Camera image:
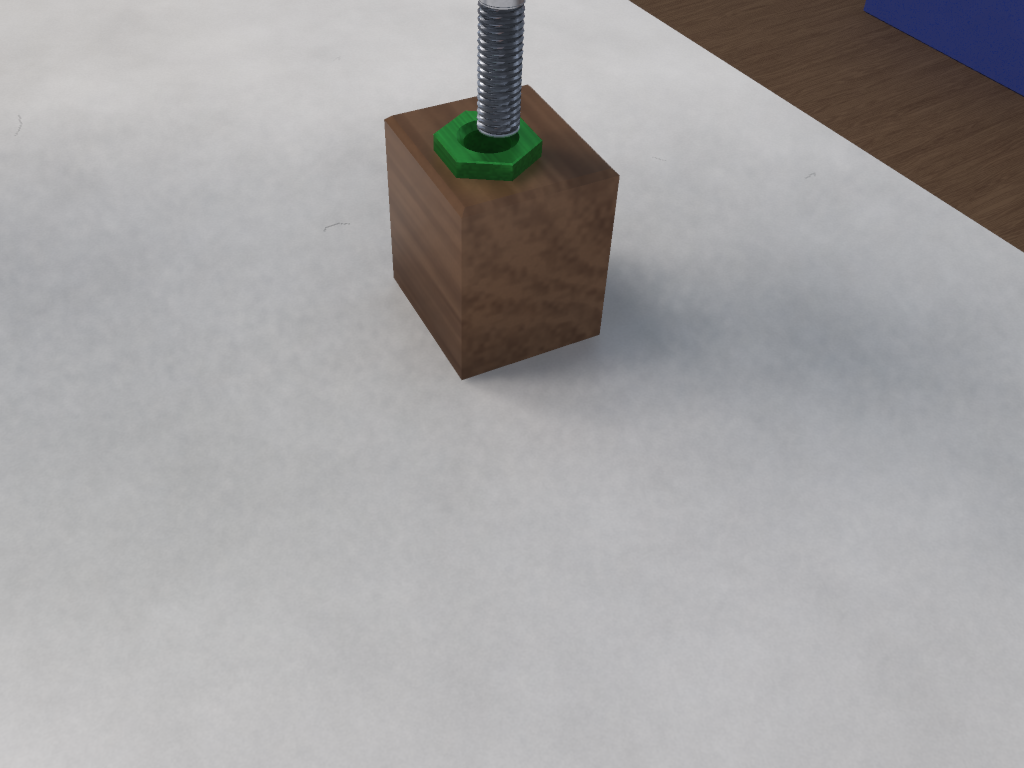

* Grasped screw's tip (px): (498, 128)
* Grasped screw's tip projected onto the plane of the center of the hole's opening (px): (498, 132)
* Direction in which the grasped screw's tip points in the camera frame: [-0.03, 0.74, 0.67]
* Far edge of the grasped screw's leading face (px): (498, 117)
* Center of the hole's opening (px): (487, 136)

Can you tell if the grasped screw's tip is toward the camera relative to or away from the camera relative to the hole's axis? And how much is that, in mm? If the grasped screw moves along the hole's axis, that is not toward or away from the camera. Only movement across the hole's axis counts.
Away, 2.1 mm

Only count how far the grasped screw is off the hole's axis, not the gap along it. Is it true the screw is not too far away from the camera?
No

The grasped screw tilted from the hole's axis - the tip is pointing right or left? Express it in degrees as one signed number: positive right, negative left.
0.0
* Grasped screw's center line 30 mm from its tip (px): (501, 19)

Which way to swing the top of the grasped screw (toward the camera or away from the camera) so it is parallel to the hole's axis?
Toward

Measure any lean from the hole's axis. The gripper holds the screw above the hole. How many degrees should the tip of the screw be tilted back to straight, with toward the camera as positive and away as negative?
-2.6°
